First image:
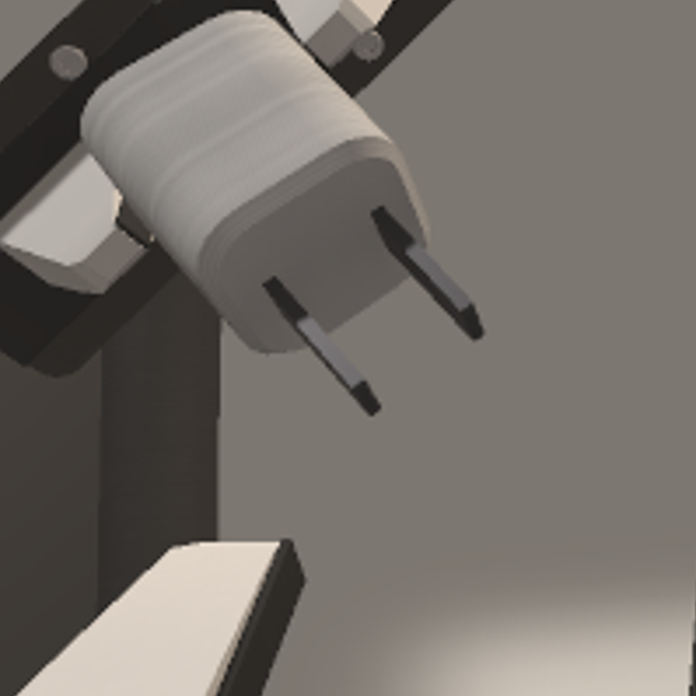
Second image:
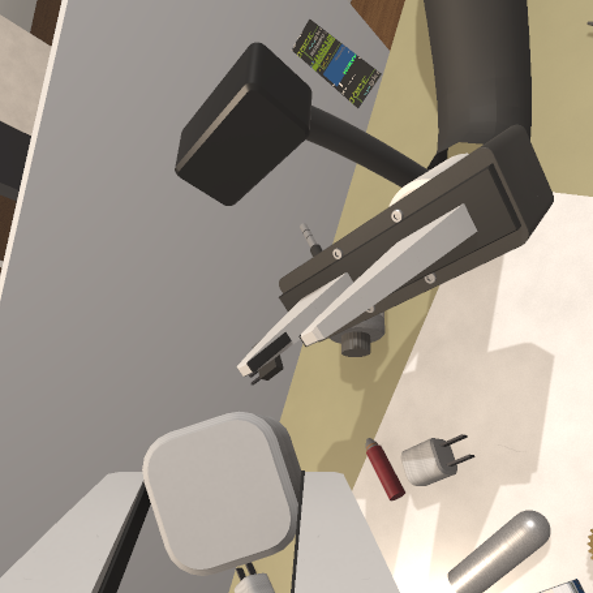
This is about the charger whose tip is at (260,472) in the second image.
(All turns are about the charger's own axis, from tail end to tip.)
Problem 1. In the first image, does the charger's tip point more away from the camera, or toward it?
toward
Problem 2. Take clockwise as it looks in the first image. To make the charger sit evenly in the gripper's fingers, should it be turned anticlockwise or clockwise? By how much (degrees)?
anticlockwise, 18°
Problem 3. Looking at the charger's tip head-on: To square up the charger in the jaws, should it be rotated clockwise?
no
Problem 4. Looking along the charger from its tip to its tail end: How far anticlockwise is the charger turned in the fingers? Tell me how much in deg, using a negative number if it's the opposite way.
-18
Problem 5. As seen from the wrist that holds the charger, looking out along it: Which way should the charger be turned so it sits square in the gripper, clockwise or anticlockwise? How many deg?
clockwise, 18°
